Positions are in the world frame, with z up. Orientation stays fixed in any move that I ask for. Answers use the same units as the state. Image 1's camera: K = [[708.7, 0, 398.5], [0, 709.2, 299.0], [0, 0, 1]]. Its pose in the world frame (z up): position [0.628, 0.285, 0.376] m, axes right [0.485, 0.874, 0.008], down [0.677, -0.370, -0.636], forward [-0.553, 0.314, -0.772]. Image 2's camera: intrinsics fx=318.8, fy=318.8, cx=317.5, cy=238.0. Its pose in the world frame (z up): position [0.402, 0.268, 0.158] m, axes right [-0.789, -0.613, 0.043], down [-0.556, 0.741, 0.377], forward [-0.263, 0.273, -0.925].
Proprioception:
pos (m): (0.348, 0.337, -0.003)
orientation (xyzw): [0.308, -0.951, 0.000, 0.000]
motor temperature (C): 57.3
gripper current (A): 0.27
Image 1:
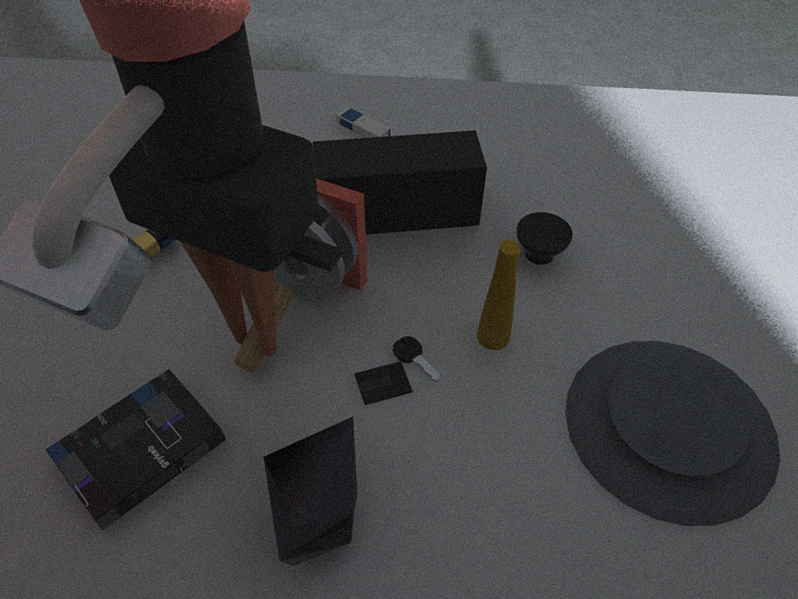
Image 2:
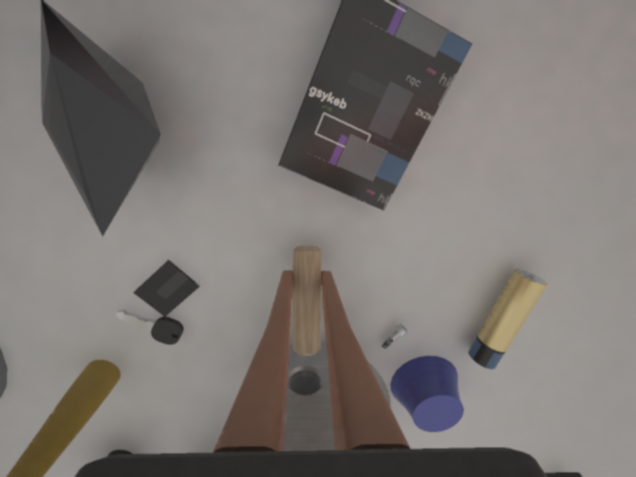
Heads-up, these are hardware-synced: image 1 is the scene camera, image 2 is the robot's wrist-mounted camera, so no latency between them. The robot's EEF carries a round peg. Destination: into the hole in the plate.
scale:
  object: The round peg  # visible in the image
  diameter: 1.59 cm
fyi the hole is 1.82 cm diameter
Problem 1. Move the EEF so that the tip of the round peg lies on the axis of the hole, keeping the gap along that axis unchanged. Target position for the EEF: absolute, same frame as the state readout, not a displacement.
(0.348, 0.337, 0.004)
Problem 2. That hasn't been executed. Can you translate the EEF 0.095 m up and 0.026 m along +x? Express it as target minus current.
(0.026, 0.000, 0.095)
